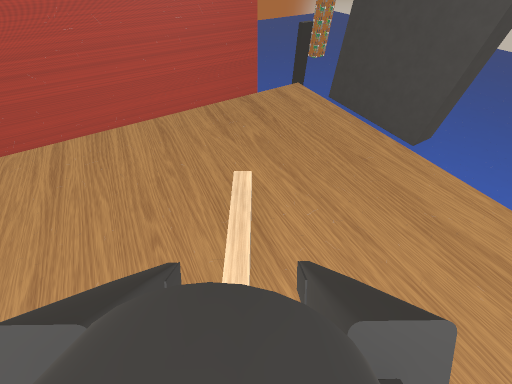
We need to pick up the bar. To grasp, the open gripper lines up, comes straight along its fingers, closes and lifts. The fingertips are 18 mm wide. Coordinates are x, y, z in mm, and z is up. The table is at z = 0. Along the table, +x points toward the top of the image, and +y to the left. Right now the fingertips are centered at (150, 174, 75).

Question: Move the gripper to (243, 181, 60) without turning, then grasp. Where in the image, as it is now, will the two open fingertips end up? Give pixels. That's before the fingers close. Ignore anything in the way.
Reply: (201, 179) and (273, 178)

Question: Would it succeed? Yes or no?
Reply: No

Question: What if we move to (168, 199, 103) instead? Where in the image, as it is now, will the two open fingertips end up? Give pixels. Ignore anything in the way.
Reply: (128, 222) and (254, 221)

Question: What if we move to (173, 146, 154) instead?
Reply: (212, 134) and (397, 132)

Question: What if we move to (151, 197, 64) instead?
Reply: (148, 281) and (256, 280)

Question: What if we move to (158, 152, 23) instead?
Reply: (229, 288) and (313, 287)

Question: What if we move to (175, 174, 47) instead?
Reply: (198, 255) and (287, 254)

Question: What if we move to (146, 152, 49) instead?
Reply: (223, 295) and (325, 294)

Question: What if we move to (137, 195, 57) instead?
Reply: (148, 308) and (260, 307)

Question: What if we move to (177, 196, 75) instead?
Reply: (158, 234) and (259, 233)
